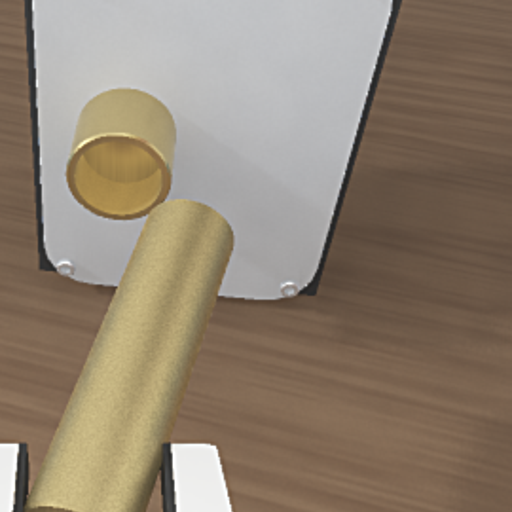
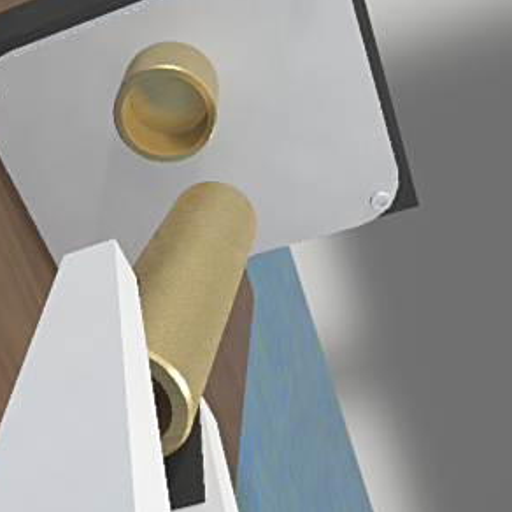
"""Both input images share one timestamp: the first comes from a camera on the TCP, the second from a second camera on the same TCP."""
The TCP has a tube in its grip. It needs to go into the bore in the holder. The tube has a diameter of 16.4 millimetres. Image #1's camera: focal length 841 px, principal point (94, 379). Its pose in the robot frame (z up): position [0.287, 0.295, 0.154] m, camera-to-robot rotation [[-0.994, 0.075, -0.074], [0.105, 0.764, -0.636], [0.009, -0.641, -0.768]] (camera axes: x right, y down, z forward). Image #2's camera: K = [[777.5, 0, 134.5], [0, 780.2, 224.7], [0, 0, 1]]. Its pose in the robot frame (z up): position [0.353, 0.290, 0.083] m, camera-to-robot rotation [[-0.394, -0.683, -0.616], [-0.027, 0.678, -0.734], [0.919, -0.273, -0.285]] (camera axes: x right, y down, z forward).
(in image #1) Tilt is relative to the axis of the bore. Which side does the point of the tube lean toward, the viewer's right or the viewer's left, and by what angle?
The viewer's right, 11°
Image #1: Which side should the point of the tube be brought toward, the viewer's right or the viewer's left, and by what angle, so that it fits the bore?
The viewer's left, 11°
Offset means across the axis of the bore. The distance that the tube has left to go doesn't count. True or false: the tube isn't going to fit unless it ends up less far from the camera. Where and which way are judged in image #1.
False
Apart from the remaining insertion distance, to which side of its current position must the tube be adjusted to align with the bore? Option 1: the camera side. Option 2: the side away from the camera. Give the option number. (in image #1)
2
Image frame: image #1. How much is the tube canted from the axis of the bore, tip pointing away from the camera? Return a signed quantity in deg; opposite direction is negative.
-5
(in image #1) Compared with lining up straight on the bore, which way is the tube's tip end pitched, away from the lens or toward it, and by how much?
Toward the lens, 5°
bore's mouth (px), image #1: (118, 179)
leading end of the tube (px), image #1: (189, 235)
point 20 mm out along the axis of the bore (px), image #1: (106, 244)
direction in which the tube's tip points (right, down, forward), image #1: [0.32, -0.77, 0.55]
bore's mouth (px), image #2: (164, 116)
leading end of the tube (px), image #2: (213, 222)
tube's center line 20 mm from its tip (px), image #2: (192, 264)
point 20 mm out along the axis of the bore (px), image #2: (155, 158)
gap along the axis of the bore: 22.3 mm
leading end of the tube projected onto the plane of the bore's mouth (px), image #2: (216, 169)
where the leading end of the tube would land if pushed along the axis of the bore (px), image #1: (195, 160)
